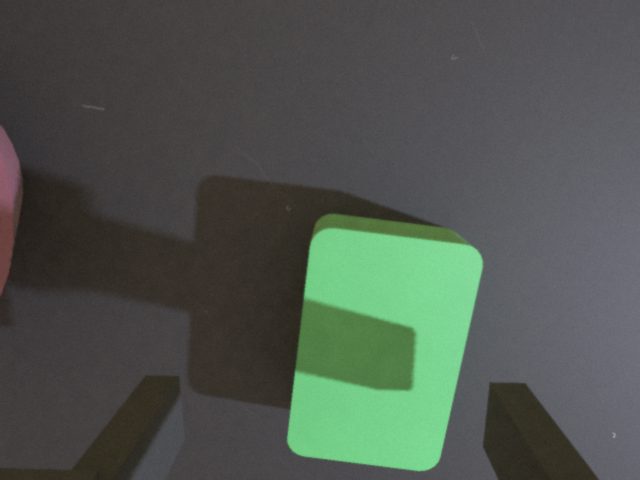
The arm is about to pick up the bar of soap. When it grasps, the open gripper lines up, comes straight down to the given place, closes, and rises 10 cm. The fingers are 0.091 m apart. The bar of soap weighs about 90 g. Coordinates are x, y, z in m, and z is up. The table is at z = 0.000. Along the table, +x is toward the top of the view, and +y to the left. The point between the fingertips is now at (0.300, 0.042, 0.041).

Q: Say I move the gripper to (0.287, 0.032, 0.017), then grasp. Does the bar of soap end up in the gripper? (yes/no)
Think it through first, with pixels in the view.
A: Open fingertips: (234, 397) and (485, 402)
Their height above the table: 0.017 m
Way in: clear.
The fingers overlap it by 0.008 m from their tips.
Width at the pads: 0.057 m
Once gripped, the pads press on it head-on.
Weight: about 90 g
Center of mass: (375, 340), 0.021 m horizontally from the middle of where it's gripped
The pads can hold that.
Answer: yes

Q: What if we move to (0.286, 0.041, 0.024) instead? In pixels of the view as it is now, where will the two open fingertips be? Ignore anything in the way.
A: (205, 409) and (465, 414)

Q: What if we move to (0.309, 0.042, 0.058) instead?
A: (159, 413) and (510, 422)

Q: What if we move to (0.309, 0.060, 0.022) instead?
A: (148, 346) and (412, 351)

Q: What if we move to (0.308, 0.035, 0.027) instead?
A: (216, 358) and (491, 363)
